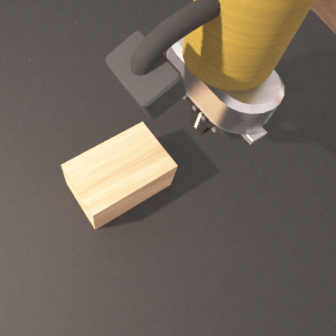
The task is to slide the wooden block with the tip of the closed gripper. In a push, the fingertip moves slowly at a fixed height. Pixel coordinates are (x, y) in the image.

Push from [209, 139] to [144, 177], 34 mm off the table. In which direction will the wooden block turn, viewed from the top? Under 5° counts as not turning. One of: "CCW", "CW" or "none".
CW

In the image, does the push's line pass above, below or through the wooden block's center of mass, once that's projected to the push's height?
Below it
